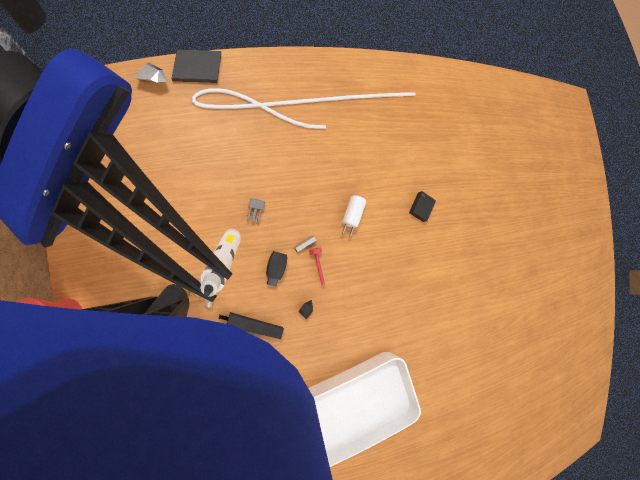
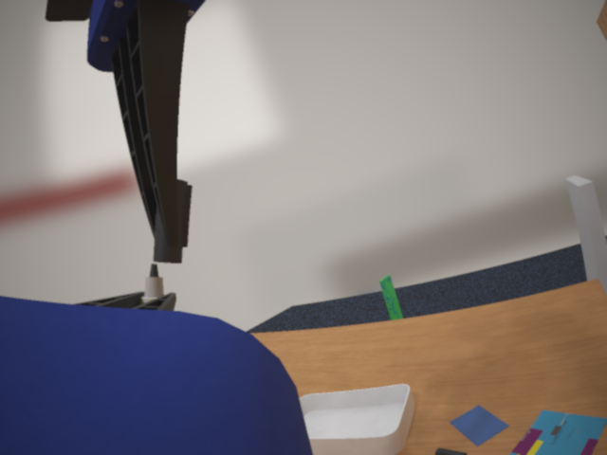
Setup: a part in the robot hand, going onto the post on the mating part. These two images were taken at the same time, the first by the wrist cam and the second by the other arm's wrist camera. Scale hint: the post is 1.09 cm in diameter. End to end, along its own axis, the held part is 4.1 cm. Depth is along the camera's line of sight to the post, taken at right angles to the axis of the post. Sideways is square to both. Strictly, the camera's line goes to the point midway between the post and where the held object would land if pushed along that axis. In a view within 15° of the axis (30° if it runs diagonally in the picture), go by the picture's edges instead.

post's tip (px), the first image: [206, 293]
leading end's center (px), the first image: [175, 296]
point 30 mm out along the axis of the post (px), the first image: [195, 319]
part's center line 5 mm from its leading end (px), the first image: [172, 299]
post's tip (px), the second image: [154, 263]
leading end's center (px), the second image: [167, 262]
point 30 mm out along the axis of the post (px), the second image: [156, 209]
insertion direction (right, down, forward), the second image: [0.01, 0.99, -0.12]
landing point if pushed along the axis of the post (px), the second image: [167, 263]
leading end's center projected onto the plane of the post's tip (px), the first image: [175, 295]

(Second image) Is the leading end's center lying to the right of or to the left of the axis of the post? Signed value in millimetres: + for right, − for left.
7.2

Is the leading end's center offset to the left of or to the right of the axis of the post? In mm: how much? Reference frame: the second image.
right, 7.2 mm

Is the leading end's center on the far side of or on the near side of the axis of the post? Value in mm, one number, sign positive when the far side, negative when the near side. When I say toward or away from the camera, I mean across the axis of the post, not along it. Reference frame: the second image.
-16.8

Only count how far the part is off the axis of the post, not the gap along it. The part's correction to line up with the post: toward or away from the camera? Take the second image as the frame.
Away

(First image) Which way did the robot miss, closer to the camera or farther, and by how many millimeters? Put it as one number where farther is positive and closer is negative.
+10.6 mm

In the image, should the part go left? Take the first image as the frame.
No

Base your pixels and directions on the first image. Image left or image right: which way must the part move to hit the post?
Image right
